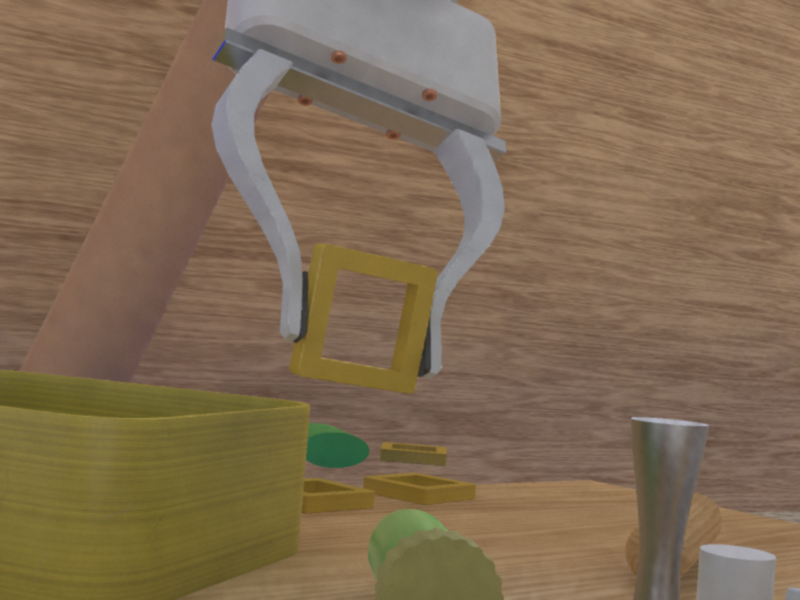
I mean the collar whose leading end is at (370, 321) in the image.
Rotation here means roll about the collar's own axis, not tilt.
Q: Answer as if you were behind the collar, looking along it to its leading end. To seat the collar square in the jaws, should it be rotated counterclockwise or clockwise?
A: Counterclockwise
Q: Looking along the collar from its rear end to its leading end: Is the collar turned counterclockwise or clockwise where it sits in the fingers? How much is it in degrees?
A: Clockwise, 5 deg
